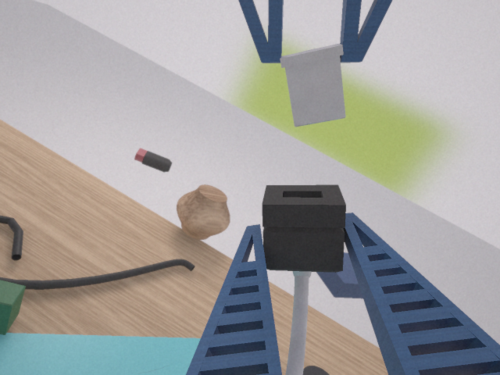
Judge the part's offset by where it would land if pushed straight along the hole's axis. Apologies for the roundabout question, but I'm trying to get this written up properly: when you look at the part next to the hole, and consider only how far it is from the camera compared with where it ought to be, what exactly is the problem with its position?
It's too close to the camera
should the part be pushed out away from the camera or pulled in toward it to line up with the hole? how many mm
pushed out away from the camera, 18 mm
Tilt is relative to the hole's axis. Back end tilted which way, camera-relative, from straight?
Toward the camera.
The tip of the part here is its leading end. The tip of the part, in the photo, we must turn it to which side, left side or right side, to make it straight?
left
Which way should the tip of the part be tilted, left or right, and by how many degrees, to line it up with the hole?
Left, 8 degrees
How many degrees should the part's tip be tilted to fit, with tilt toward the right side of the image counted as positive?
-8°
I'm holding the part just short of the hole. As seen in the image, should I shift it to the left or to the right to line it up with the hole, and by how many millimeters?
To the left, 4 mm
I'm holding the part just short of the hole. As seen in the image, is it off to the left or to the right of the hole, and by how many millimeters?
To the right, 4 mm
